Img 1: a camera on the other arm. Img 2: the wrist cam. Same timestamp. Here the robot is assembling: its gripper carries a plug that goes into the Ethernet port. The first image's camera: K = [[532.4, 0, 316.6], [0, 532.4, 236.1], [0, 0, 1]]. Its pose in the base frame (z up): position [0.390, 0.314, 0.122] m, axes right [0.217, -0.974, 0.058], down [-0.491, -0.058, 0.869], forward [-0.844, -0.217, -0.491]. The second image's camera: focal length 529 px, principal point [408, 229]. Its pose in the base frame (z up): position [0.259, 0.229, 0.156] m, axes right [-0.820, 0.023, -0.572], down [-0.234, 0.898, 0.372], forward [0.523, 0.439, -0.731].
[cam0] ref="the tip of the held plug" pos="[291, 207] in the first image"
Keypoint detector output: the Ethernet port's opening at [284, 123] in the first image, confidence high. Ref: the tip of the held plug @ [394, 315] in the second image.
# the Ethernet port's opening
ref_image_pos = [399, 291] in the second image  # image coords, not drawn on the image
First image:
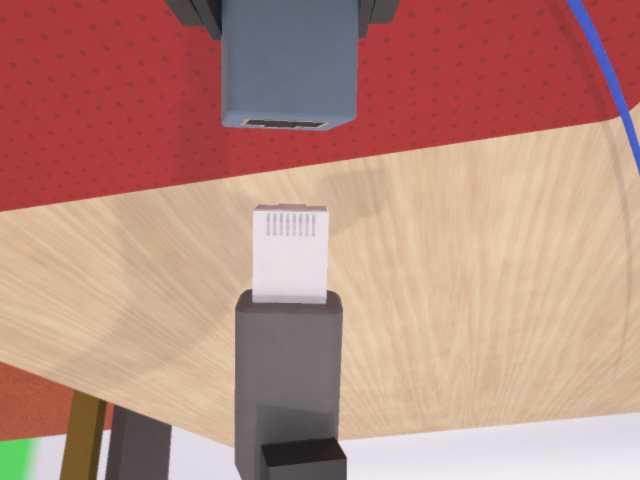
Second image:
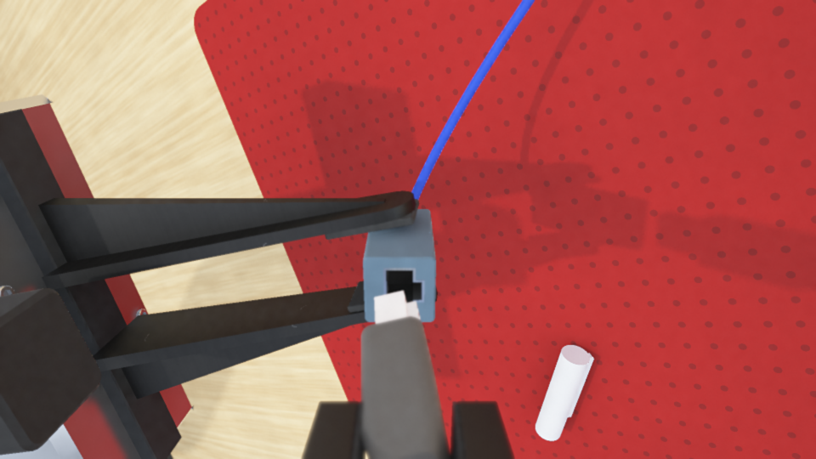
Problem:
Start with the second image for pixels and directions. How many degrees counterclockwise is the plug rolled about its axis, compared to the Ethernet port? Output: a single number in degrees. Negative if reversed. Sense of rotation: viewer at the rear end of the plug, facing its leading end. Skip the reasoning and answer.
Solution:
12

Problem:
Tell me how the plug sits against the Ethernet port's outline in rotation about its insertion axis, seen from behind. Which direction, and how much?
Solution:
Counterclockwise, 12 degrees

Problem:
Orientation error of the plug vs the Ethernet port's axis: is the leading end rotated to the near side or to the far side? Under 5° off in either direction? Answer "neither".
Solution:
neither

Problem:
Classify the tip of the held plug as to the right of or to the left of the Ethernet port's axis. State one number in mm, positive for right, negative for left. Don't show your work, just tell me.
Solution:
-1

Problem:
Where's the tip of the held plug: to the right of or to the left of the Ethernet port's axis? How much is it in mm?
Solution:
Left, 1 mm

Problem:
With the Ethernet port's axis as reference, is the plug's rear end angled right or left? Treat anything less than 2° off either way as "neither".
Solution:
Right

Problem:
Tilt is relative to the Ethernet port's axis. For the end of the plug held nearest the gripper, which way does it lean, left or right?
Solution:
right

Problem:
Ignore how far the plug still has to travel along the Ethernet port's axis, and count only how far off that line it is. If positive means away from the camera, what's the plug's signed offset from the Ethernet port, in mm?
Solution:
-1 mm

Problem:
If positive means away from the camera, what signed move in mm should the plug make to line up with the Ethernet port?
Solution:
+1 mm

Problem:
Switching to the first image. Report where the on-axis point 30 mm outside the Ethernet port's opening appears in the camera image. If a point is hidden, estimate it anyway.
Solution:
[283, 309]

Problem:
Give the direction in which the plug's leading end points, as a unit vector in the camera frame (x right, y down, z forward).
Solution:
[0.03, -0.98, -0.17]

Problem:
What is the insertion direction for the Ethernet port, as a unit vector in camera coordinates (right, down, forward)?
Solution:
[0.01, -1.00, -0.10]

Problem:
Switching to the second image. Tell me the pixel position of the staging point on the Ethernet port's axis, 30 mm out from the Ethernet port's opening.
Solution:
[397, 364]

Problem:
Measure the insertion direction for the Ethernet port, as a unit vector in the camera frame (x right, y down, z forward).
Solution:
[0.00, -0.38, 0.93]

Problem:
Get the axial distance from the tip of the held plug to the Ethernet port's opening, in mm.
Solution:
13 mm

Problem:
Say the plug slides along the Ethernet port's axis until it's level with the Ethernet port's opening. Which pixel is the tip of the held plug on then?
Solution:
[395, 287]

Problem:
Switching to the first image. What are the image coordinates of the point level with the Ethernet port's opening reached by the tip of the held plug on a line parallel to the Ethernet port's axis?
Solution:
[292, 122]

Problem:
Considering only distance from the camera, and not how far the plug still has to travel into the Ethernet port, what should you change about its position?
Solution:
Move it farther from the camera

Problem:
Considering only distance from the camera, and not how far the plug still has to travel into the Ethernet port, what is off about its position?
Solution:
It is too close to the camera

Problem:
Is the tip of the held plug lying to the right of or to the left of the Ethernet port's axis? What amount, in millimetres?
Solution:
Right, 1 mm

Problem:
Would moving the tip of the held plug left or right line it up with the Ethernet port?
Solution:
Left
